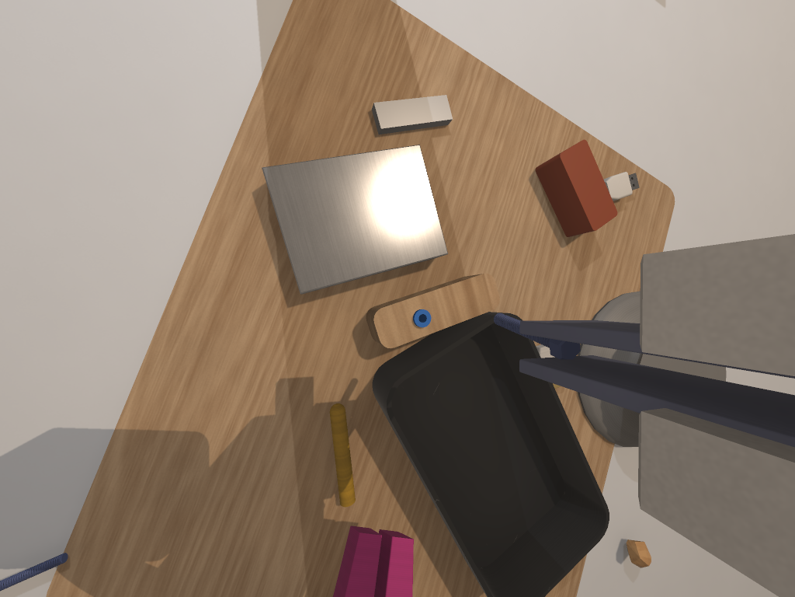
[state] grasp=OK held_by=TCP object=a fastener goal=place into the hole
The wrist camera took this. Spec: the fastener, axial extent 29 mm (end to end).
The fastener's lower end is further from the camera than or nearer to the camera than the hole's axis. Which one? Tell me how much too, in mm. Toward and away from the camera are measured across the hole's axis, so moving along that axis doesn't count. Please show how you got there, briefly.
Leading end at (498, 318), hole at (422, 318)
Gap along the axis ≈ 68.6 mm
Pushed straight in, it lands at (422, 310)
Its miss has a component of 1.2 px nearer to the camera
Scale that way ≈ 1.72 px/mm
Offset = 1.2 / 1.72 = 0.7 mm
So: 0.7 mm nearer

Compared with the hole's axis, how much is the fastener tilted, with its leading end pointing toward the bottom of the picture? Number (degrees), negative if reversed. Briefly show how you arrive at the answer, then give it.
Leading end at (498, 318)
20 mm back along its center line: (543, 337)
If it were straight, that would be at (544, 323)
The difference has a component of 13.9 px toward the bottom of the picture
At about 3.83 px/mm, that's 13.9 / 3.83 = 3.6 mm
Its tail end leans asin(3.6 / 20) = 10° that way, so its leading end points toward the top of the picture
So: -10
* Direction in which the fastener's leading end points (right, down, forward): [-0.29, -0.19, 0.94]
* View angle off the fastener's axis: 38°
